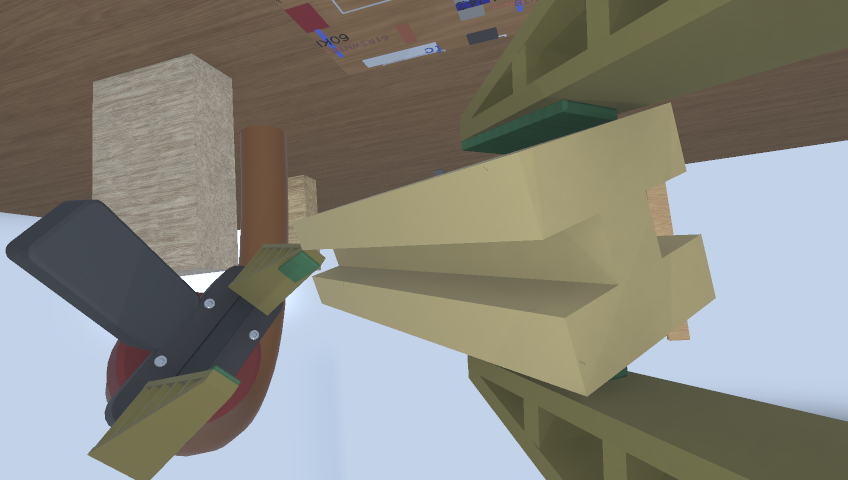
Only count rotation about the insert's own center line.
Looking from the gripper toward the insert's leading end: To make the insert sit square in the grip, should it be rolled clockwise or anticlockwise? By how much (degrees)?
clockwise, 18°
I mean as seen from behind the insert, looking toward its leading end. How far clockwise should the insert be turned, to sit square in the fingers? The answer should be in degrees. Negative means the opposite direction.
+18
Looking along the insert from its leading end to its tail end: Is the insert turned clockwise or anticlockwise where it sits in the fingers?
clockwise
